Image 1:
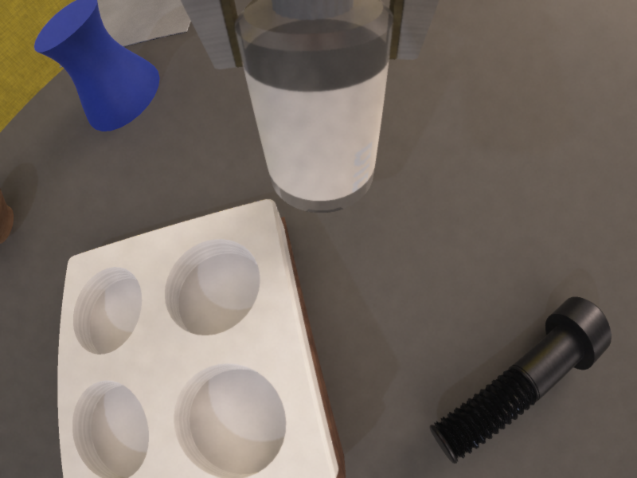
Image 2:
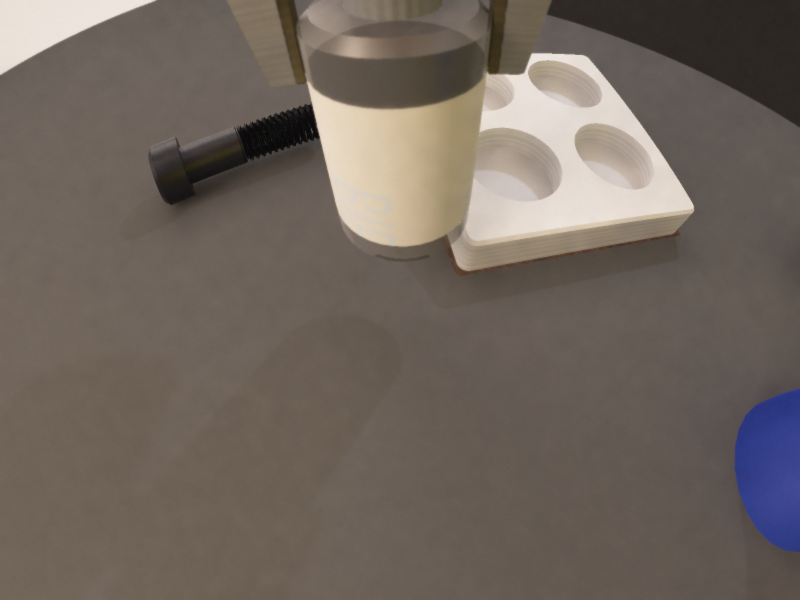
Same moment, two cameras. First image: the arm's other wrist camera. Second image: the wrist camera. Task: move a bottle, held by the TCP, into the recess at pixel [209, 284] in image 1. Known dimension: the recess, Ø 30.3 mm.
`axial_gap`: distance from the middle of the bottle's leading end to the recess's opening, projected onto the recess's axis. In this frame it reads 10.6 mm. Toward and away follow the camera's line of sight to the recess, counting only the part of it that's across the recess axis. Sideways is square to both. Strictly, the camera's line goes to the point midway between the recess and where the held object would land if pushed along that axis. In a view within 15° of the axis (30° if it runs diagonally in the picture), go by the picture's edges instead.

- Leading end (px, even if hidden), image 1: (321, 173)
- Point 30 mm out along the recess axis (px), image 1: (159, 229)
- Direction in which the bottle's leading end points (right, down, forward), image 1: [0.04, 0.46, 0.89]
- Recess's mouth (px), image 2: (514, 161)
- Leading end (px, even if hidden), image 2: (404, 213)
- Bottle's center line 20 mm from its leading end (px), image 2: (400, 148)
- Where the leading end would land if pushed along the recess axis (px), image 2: (402, 238)
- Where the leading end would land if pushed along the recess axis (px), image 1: (325, 196)
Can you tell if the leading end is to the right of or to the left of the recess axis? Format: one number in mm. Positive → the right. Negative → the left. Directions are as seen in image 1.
42.5
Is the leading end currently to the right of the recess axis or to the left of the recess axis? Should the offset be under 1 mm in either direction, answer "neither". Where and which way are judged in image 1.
Right
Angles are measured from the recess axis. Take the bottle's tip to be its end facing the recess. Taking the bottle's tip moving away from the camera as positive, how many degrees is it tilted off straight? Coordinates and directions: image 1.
4.2°
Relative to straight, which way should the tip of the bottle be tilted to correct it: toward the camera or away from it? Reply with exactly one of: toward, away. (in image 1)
toward
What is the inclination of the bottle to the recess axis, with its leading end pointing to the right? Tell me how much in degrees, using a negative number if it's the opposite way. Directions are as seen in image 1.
-2.4
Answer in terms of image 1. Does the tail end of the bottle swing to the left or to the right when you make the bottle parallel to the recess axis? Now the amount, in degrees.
2.4° left
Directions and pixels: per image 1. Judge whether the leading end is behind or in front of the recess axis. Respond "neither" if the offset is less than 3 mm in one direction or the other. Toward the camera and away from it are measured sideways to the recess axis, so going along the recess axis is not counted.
Behind
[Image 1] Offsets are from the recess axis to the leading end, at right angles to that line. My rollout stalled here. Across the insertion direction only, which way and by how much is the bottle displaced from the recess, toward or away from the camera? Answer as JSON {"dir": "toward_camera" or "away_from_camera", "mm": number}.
{"dir": "away_from_camera", "mm": 11.7}
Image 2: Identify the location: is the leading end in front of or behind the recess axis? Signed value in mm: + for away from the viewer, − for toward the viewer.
-36.5
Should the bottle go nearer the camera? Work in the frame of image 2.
No
